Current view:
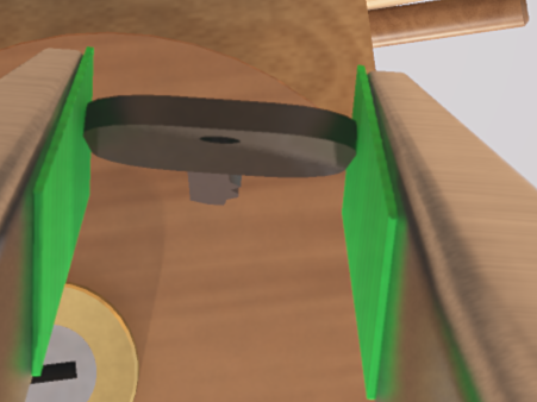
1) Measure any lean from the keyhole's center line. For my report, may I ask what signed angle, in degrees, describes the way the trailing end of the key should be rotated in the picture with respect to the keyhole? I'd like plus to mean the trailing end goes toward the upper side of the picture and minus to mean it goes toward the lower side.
-10°

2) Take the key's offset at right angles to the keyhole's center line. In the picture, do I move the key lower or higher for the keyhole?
Move it lower in the picture.

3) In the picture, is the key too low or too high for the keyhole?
It's too high in the picture.

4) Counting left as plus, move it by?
22.9 mm

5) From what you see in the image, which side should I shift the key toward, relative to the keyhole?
The left

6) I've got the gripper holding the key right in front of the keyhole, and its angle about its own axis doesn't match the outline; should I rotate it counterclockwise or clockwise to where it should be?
Rotate it 11° counterclockwise.

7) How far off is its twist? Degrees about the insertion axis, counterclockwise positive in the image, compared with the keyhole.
-11
